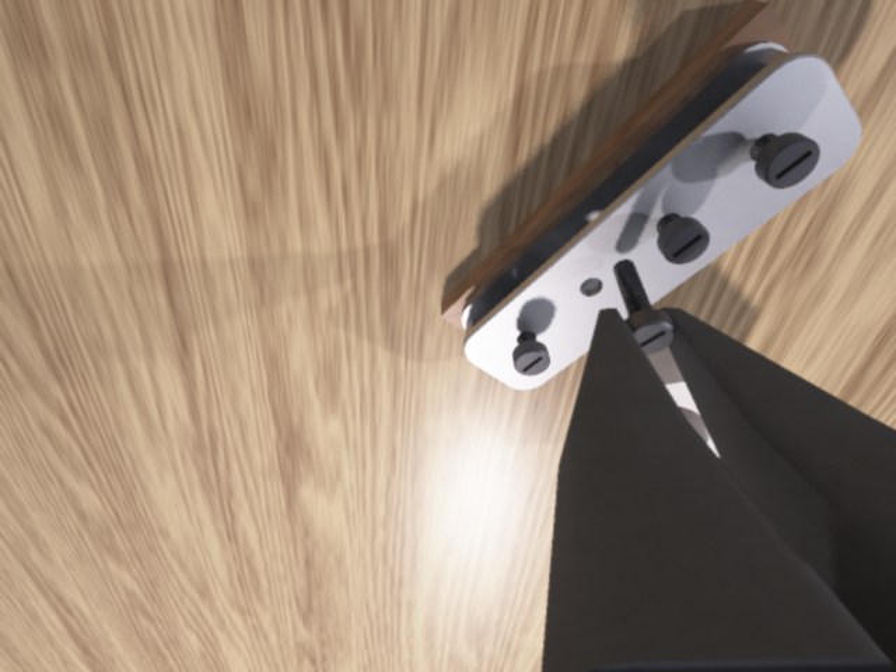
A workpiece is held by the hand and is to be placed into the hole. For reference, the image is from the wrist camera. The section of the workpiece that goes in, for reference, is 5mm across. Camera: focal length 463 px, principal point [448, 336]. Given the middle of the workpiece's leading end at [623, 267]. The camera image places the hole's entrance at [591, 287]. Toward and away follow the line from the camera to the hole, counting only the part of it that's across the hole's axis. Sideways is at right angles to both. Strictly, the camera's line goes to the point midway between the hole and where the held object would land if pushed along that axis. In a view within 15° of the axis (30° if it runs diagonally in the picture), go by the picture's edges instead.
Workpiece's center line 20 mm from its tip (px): [645, 328]
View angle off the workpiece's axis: 41°
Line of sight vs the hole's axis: 38°
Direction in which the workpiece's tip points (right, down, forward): [0.04, -0.72, 0.70]
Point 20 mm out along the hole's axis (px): [614, 339]
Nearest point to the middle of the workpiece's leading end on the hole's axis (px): [595, 295]
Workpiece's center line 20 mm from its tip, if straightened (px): [654, 320]
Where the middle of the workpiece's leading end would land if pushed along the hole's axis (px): [618, 258]

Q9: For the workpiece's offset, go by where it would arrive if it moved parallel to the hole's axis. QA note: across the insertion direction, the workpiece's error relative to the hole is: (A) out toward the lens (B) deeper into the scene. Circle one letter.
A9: A

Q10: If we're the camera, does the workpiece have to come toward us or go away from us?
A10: away from us

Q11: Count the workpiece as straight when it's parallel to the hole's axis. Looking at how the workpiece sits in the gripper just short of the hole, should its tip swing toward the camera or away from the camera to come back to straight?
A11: Its tip should swing 3° away from the camera.

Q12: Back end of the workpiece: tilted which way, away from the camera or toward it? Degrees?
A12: Away from the camera, 3°

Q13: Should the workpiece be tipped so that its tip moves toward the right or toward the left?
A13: Its tip should move toward the left.

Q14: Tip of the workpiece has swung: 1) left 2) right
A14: 2
